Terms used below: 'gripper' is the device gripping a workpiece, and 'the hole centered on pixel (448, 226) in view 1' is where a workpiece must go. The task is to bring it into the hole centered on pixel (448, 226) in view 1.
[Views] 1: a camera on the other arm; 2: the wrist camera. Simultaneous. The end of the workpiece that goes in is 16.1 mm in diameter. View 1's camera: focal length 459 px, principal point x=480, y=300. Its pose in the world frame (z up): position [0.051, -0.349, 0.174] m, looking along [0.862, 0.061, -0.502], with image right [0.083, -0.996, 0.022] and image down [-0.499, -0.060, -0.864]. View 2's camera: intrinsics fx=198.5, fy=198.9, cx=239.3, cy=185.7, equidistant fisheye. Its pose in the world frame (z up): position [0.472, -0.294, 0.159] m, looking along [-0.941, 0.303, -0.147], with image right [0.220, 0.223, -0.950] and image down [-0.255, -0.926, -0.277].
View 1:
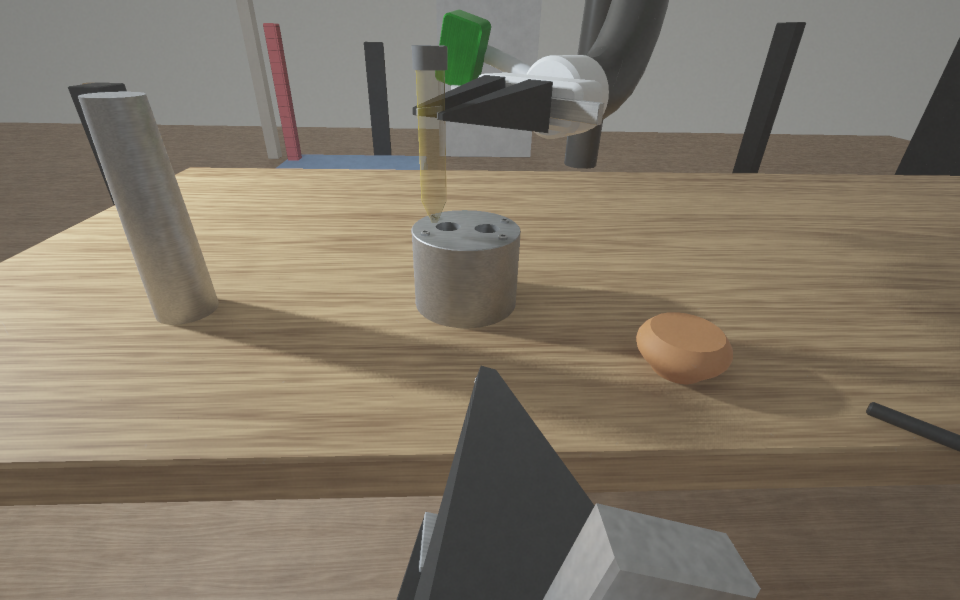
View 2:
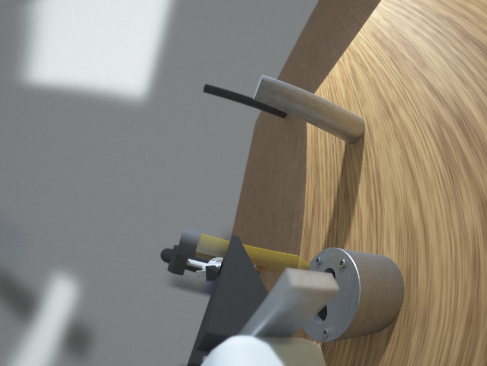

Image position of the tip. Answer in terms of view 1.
x=434, y=222

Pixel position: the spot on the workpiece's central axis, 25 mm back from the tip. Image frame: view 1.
x=433, y=184

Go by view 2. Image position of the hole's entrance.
x=328, y=278

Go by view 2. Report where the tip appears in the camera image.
x=309, y=267

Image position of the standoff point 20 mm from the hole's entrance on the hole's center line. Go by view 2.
x=306, y=276

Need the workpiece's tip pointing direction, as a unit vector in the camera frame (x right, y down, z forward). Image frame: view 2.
[0.95, 0.28, 0.15]

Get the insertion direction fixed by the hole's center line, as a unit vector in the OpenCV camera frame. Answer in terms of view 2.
[0.95, 0.28, 0.15]

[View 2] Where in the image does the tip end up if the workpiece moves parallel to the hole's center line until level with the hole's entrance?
x=318, y=268

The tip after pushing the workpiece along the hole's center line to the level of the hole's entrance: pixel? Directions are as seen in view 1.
x=435, y=234

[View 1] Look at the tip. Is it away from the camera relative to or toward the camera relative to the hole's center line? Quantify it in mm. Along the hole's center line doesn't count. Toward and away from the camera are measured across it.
toward, 14 mm

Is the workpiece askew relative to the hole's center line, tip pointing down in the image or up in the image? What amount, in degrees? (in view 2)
0°

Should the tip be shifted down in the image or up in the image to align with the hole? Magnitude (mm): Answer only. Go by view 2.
down, 7 mm

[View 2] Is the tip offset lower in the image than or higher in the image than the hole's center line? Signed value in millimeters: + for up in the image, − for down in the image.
7
